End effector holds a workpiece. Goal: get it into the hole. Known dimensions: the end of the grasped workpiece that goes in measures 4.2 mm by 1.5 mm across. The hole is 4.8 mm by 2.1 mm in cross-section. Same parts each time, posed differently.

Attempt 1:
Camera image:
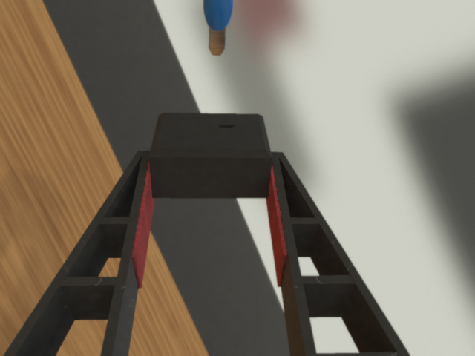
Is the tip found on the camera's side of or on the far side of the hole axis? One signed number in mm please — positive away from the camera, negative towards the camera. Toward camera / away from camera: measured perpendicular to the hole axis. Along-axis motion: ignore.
-8

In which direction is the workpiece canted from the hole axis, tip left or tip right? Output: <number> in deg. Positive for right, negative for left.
-1
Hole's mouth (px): (225,125)
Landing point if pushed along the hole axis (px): (215,138)
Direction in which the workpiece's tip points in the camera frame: [-0.06, 0.75, 0.66]

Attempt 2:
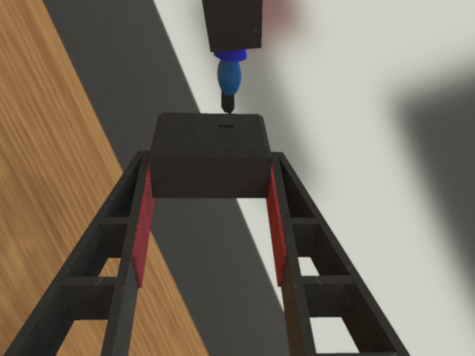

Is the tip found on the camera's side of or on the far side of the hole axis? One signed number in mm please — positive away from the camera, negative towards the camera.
2

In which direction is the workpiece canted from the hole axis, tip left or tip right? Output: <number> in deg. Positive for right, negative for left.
0
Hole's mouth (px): (225,125)
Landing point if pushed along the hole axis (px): (227,123)
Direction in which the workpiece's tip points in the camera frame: [-0.03, 0.71, 0.71]

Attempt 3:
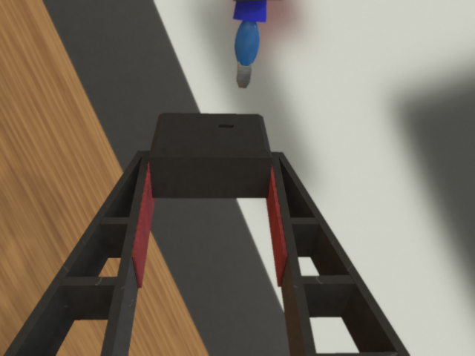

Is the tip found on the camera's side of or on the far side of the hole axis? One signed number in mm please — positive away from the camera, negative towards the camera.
4

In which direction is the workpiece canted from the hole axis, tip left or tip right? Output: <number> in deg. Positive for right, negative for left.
-3
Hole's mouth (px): (225,125)
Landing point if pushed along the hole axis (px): (240,120)
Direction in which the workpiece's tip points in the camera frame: [-0.09, 0.90, 0.42]

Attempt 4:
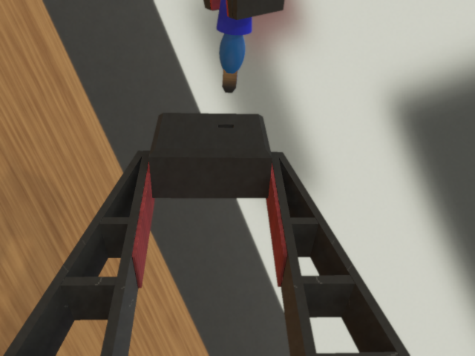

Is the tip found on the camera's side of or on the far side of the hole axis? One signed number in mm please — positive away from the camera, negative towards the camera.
1

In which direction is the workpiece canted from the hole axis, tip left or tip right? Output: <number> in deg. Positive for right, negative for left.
-3
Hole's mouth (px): (225,125)
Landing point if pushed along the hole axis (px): (227,124)
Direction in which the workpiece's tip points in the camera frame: [-0.08, 0.73, 0.68]

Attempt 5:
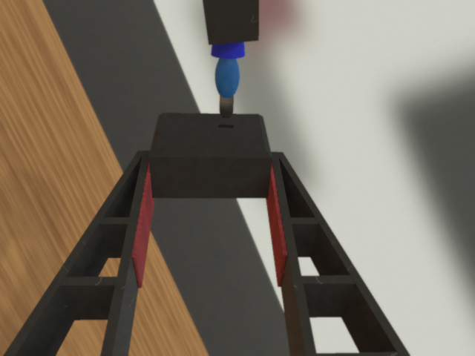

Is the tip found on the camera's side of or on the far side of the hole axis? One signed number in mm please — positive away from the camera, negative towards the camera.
0

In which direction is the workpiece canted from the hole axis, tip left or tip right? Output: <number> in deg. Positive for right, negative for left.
0
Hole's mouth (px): (225,125)
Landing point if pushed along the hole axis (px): (225,125)
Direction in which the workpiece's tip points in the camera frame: [-0.03, 0.83, 0.56]

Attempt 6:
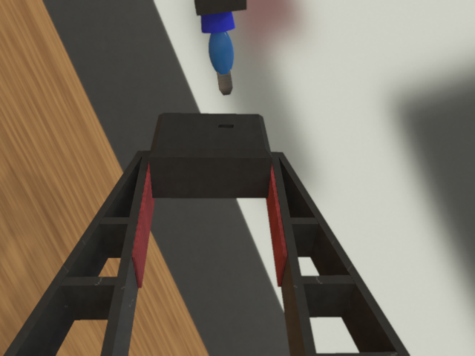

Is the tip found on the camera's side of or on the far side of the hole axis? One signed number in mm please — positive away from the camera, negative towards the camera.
3

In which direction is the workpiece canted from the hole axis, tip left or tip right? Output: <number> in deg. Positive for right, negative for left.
9
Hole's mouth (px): (225,125)
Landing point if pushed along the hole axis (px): (226,121)
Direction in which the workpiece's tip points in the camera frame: [0.12, 0.83, 0.54]

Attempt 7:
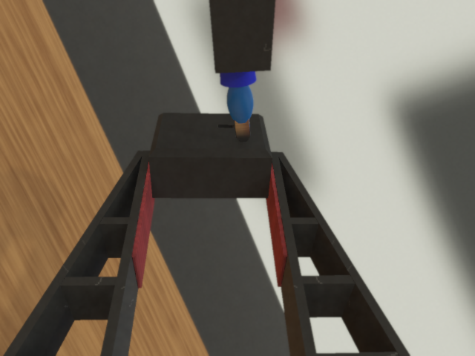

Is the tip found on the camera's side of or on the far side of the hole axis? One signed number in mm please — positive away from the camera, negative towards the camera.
-9

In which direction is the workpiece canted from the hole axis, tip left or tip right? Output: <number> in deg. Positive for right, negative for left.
7
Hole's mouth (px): (225,125)
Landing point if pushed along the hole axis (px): (243,141)
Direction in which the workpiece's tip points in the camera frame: [0.09, 0.75, 0.65]

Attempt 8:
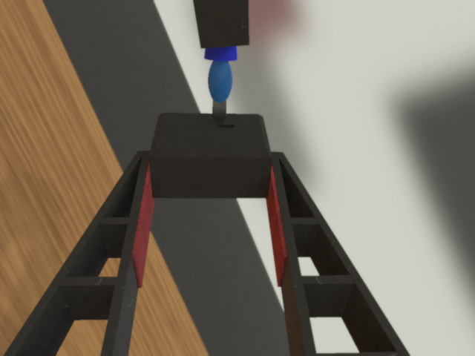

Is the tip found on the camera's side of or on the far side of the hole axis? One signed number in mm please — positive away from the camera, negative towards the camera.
0

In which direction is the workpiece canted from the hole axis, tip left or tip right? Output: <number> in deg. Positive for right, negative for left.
0
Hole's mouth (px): (225,125)
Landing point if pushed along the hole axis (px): (218,125)
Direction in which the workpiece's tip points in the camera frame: [-0.04, 0.89, 0.45]
